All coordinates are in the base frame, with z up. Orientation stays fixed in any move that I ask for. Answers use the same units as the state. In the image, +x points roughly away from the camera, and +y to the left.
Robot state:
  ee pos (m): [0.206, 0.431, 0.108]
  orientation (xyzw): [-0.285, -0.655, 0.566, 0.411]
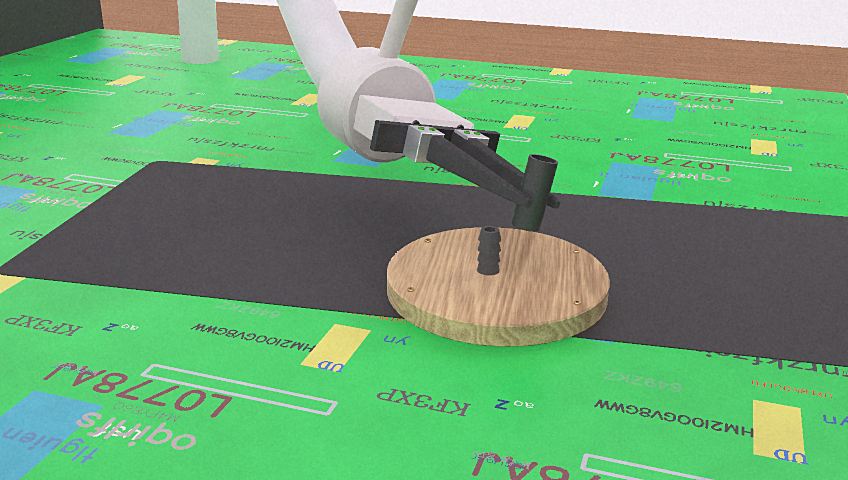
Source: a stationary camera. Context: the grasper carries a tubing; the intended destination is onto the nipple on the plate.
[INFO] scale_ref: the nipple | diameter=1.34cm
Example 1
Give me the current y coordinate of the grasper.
0.431 m
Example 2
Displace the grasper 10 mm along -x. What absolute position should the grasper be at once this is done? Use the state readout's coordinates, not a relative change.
[0.196, 0.431, 0.108]
